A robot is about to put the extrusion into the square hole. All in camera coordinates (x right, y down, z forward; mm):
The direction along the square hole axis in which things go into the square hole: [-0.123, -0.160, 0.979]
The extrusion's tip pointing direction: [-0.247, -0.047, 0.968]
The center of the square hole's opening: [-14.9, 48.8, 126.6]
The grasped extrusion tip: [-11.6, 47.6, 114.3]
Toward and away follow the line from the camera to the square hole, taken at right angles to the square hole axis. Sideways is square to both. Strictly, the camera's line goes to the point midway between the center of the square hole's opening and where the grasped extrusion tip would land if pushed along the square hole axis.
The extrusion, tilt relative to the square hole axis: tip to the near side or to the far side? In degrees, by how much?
far side, 6°

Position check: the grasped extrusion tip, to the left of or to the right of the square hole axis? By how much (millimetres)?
right, 1.8 mm

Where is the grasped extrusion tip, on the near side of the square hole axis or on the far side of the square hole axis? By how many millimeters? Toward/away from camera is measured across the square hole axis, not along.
near side, 3.1 mm

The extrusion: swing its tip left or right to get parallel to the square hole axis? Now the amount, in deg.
right, 7°
